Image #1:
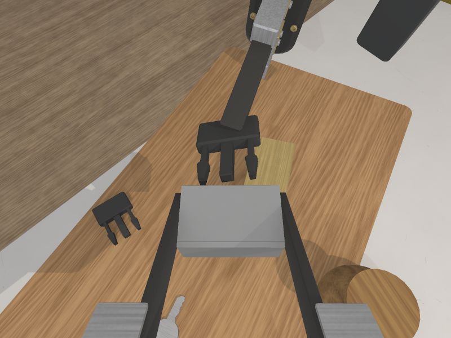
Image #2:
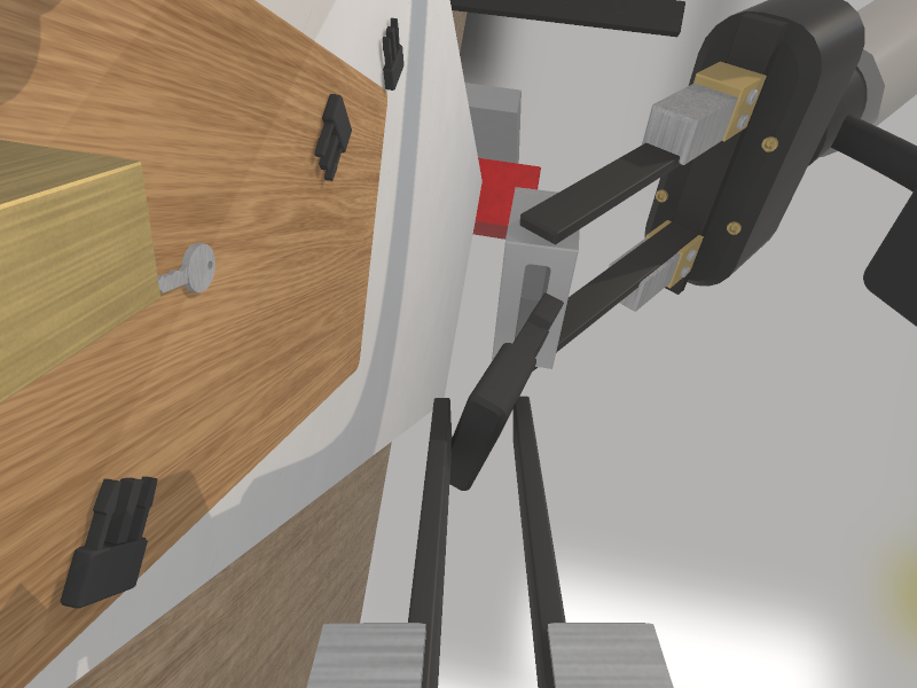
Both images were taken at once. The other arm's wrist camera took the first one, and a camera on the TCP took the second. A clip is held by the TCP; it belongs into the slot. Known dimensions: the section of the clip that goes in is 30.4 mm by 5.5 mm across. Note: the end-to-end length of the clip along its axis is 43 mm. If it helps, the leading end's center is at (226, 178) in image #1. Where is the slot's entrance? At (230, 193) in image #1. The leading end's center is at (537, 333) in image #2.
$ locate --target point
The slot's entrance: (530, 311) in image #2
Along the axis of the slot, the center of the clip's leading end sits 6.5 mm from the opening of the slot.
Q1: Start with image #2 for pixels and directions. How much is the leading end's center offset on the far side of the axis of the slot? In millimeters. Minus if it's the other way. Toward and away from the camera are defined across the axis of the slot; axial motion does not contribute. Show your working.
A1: Image #2: leading end at (537, 333), slot at (530, 311)
Image #1: leading end at (226, 178), slot at (230, 193)
Let g be the gap along the axis, d the offset away from image #2's camera, and s the offset to the right in image #2
s ≈ 2.3 mm
In image #2 it looks 5.6 mm out along the axis: 0.65 g + 0.76 d - 0.01 s = 5.6
In image #1 it looks 6.9 mm out along the axis: 0.92 g + 0.02 d + 0.4 s = 6.9
Solving: g = 6.5 mm, d = 1.9 mm
So: 1.9
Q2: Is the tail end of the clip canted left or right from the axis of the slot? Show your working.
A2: Leading end at (537, 333)
30 mm back along its center line: (492, 408)
If it were straight, that would be at (528, 420)
The difference has a component of 37.5 px left
At about 4.32 px/mm, that's 37.5 / 4.32 = 8.7 mm
Its tail end leans asin(8.7 / 30) = 17° that way, so its leading end points right
So: Left
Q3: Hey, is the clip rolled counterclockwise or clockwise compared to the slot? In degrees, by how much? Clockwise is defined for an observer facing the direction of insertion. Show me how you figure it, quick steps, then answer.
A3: Across its leading end, its midline runs from (528, 328) to (546, 338)
Matched to the slot, that would run from (527, 329) to (546, 336)
So it's rolled about 11° clockwise
So: 11° clockwise
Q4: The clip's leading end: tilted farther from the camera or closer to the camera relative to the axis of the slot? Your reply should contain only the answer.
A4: Farther
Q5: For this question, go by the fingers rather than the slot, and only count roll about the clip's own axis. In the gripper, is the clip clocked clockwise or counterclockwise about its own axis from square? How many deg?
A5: 17° clockwise
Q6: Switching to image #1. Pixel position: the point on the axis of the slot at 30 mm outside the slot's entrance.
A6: (230, 140)
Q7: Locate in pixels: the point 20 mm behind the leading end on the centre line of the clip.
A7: (227, 150)
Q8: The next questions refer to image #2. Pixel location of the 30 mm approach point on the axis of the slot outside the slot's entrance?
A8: (521, 393)
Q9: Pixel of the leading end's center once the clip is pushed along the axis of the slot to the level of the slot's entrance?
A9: (538, 317)
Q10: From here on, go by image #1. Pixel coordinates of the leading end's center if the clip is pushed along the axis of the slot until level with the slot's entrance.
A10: (226, 191)
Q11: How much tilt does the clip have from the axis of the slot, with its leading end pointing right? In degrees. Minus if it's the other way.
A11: -1
